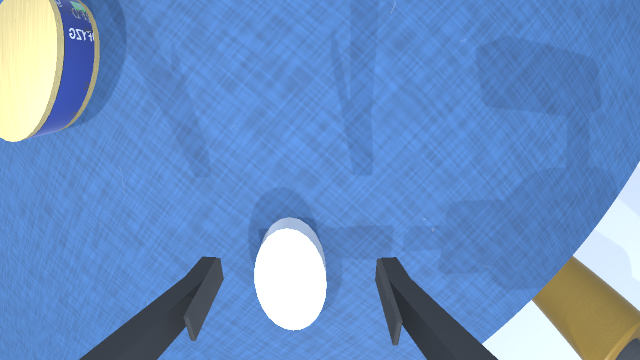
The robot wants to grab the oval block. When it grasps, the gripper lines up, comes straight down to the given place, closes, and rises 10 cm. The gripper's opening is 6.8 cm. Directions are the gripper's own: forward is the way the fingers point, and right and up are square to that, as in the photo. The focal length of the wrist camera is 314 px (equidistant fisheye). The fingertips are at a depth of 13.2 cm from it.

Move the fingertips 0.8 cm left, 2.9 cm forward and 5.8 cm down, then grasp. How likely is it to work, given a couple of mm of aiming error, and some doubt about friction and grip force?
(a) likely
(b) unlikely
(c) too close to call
b

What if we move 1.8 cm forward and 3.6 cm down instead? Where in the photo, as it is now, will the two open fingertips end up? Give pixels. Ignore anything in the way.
(241, 305) and (365, 306)

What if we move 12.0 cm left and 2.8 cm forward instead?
(70, 229) and (151, 236)

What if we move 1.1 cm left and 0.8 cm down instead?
(202, 282) and (349, 285)

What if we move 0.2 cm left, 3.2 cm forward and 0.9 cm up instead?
(233, 222) and (363, 221)
